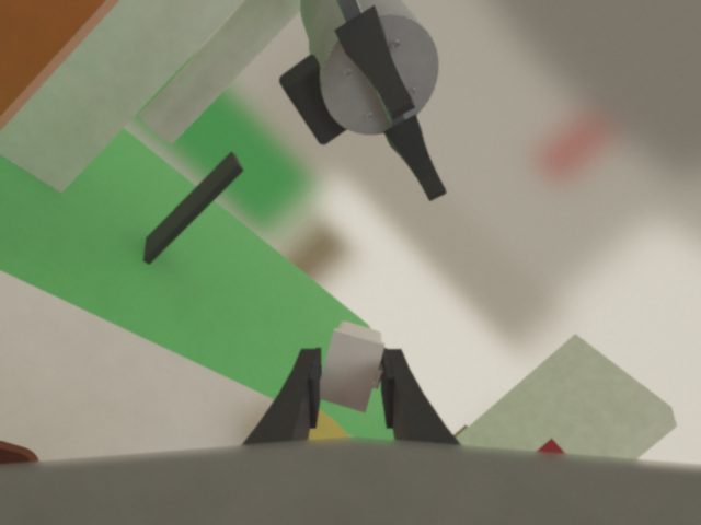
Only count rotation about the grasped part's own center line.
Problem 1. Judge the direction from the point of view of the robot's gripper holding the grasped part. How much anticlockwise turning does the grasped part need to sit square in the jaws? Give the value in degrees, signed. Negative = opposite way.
15
